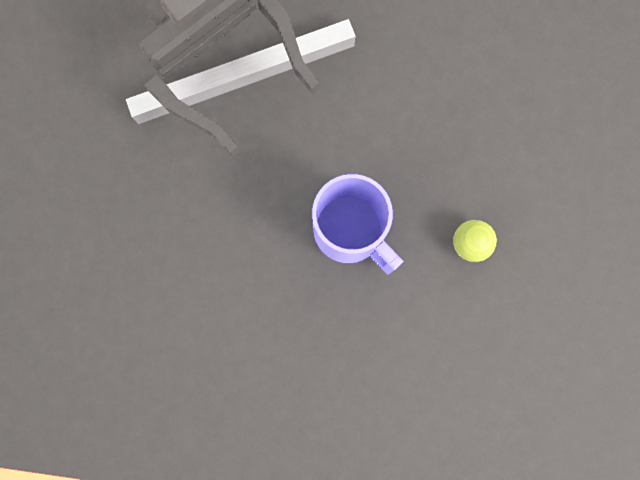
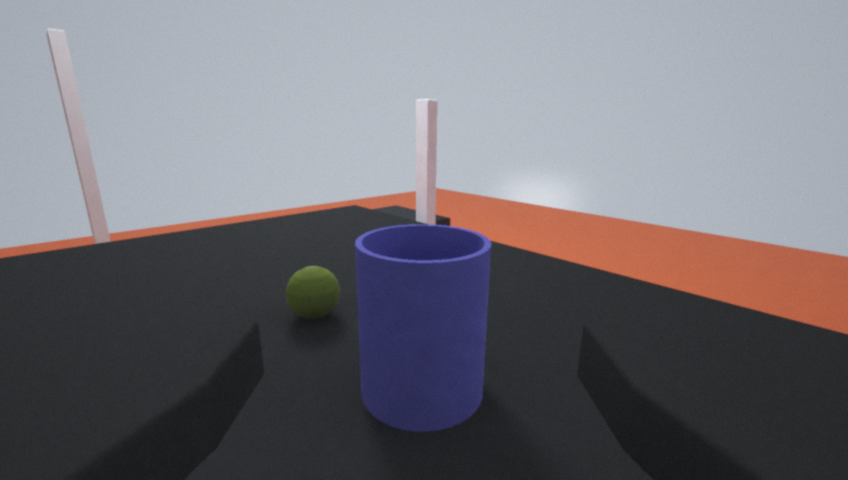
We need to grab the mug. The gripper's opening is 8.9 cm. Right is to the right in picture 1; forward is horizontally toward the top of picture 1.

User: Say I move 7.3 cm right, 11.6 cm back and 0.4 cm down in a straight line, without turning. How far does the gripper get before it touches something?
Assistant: About 10.0 cm
